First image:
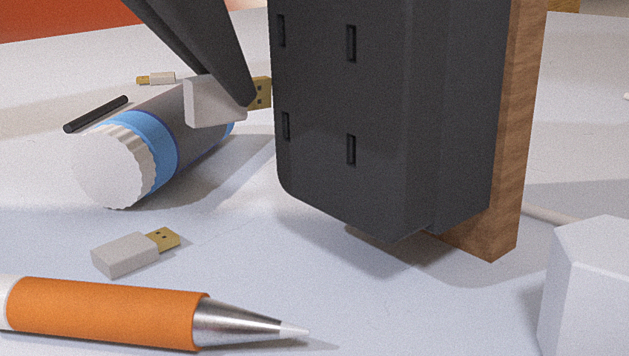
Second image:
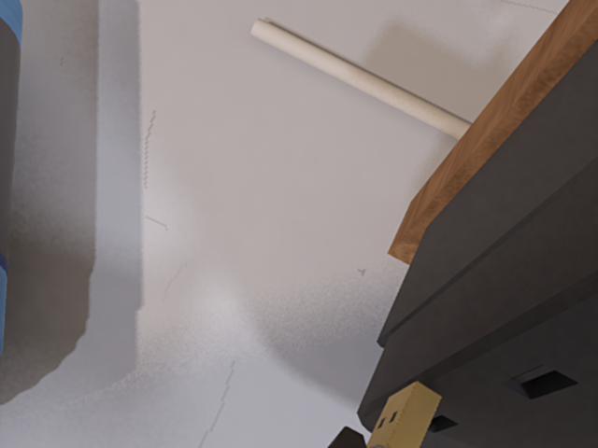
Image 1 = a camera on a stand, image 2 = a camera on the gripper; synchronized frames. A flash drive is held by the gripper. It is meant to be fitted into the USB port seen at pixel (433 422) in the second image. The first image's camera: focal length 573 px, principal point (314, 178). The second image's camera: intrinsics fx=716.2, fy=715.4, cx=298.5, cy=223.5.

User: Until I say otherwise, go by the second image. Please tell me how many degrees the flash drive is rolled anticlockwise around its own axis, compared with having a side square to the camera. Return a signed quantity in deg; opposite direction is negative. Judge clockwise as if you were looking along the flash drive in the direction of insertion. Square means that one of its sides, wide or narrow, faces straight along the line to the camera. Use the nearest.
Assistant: -14

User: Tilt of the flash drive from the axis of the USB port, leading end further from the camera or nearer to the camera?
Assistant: further

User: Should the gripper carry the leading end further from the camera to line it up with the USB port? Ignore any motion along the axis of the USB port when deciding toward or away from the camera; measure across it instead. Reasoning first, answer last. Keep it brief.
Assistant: The second image: leading end at (414, 396), USB port at (433, 422)
The first image: leading end at (268, 91), USB port at (285, 126)
Let g be the gap along the axis, d the offset away from the second image's camera, and s the offset to the right in the second image
s ≈ -4.4 mm
In the second image it looks -2.6 mm out along the axis: 0.96 g + 0.27 d = -2.6
In the first image it looks -15.1 mm across the axis (down is positive): 0.99 d + 0.14 s = -15.1
Solving: g = 1.4 mm, d = -14.6 mm
So: yes

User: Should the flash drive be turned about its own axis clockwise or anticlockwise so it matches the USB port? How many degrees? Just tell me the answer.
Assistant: anticlockwise, 2°

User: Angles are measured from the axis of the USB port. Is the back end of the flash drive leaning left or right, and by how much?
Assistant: Left, 3°

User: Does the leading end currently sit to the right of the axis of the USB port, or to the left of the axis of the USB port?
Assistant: left

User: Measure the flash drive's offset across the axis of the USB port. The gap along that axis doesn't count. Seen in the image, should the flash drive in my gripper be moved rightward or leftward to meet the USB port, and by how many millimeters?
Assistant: Rightward, 4.4 mm
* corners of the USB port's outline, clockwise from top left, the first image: (281, 110), (289, 113), (290, 143), (282, 140)
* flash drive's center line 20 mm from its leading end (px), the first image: (223, 98)
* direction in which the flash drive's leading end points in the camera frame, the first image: [0.80, -0.21, 0.56]
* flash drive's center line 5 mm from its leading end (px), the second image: (401, 423)
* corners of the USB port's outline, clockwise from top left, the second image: (410, 420), (434, 410), (459, 424), (433, 433)
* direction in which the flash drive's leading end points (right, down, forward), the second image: [0.47, -0.74, 0.48]
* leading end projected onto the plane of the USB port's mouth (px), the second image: (418, 387)
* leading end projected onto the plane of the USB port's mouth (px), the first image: (271, 90)
